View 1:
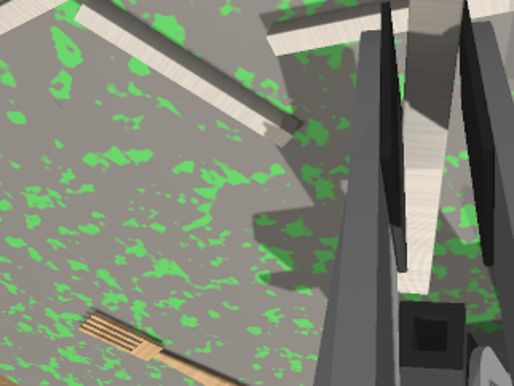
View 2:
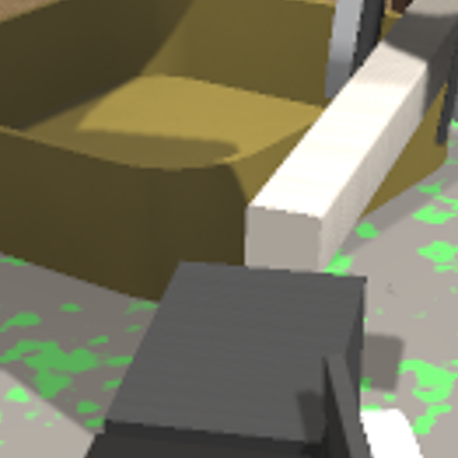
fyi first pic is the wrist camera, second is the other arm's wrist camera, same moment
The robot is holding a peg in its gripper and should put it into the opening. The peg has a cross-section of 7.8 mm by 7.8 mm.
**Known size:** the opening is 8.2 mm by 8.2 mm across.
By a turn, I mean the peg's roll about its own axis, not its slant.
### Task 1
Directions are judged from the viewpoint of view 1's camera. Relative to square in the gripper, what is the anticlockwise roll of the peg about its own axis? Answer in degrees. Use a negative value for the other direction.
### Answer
-5
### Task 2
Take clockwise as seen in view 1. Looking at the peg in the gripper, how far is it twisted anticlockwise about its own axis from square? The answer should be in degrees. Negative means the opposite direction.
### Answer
-5
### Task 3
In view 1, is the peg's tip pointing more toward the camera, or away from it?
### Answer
away
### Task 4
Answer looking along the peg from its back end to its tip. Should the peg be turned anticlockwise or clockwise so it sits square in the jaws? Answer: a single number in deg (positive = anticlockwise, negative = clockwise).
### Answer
5
